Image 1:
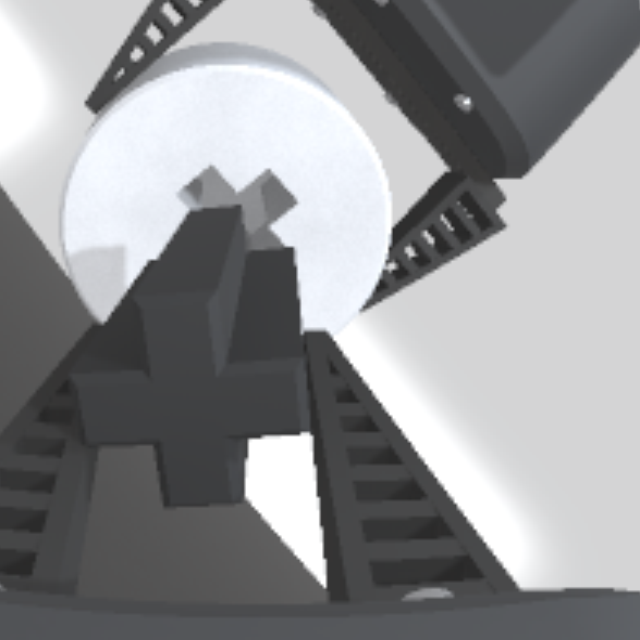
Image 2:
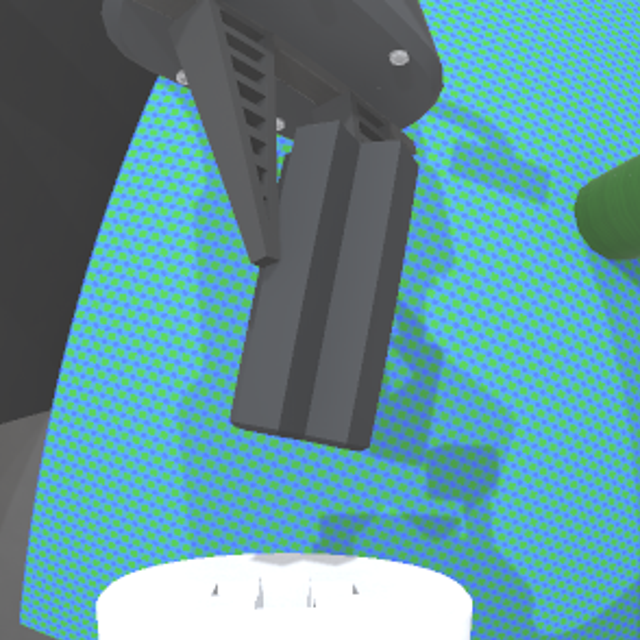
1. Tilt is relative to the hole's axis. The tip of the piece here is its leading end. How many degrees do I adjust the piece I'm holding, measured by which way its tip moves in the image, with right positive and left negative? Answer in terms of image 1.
-4.2°

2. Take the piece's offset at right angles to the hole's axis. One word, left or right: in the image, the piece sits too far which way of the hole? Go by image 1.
left

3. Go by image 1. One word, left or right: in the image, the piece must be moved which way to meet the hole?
right

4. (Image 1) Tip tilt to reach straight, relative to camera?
10.2° toward the camera.

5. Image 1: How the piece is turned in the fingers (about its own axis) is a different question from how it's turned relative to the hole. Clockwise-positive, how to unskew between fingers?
+8.1°

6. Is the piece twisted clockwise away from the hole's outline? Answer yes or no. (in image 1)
Yes

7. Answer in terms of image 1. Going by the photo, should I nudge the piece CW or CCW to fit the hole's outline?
Nudge it 33.9° CCW.
